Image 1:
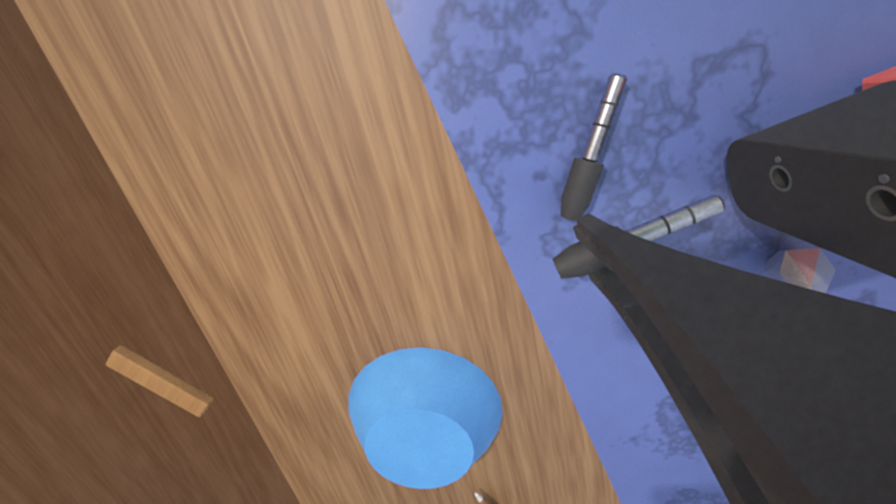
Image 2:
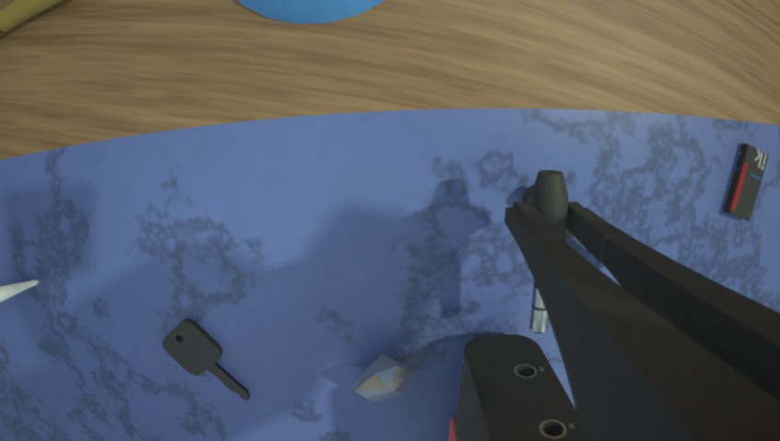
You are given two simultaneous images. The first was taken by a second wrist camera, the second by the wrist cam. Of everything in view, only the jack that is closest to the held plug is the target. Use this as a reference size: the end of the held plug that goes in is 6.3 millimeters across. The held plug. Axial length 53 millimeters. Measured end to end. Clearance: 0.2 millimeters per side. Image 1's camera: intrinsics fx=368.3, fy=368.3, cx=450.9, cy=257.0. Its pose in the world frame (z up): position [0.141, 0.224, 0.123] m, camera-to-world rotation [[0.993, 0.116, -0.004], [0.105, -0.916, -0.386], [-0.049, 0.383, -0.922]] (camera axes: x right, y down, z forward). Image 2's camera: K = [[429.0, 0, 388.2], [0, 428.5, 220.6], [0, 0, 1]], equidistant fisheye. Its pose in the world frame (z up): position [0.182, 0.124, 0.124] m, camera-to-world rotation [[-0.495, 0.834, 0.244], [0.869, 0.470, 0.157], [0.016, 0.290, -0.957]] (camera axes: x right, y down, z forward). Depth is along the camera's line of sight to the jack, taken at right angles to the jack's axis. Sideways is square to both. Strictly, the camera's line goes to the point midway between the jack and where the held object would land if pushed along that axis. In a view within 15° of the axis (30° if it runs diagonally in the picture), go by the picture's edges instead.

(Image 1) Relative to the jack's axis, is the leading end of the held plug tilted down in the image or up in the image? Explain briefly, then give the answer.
Leading end at (719, 202)
50 mm back along its center line: (564, 265)
If it were straight, that would be at (562, 259)
The difference has a component of 6.5 px down in the image
At about 2.99 px/mm, that's 6.5 / 2.99 = 2.2 mm
Its tail end leans asin(2.2 / 50) = 3° that way, so its leading end points up in the image
So: up
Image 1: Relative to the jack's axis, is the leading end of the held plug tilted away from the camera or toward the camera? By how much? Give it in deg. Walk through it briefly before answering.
If it were straight, the held plug would be seen about 65° from end-on
It's seen about 66° from end-on
Its tail end leans 66 - 65 = 1° away from the camera, so its leading end points toward the camera
So: toward, 1°
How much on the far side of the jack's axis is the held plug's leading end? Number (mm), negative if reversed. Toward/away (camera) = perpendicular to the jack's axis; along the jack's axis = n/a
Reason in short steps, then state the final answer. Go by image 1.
Image 1: leading end at (719, 202), jack at (780, 178)
Image 2: leading end at (538, 330), jack at (525, 371)
Let g be the gap along the axis, d the offset away from image 1's camera, and s the offset downward in image 1
s ≈ 0.6 mm
In image 1 it looks 14.9 mm out along the axis: 0.86 g + 0.51 d = 14.9
In image 2 it looks 1.8 mm across the axis (right is positive): -0.76 d - 0.66 s = 1.8
Solving: g = 19.0 mm, d = -2.9 mm
So: -2.9
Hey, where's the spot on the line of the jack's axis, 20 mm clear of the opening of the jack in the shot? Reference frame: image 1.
(711, 203)
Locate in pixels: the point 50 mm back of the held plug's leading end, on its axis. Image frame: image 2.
(550, 181)
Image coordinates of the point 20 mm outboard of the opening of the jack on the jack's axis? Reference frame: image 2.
(534, 323)
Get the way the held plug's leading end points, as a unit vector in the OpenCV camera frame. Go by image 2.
[0.05, 0.96, 0.29]
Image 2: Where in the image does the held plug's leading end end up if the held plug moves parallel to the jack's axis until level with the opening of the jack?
(529, 375)
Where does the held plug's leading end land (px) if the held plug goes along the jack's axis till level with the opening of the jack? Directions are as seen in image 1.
(787, 177)
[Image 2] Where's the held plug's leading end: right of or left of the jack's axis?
right
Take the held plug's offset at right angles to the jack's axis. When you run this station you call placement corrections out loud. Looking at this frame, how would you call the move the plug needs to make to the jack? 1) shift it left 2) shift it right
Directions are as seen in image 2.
1
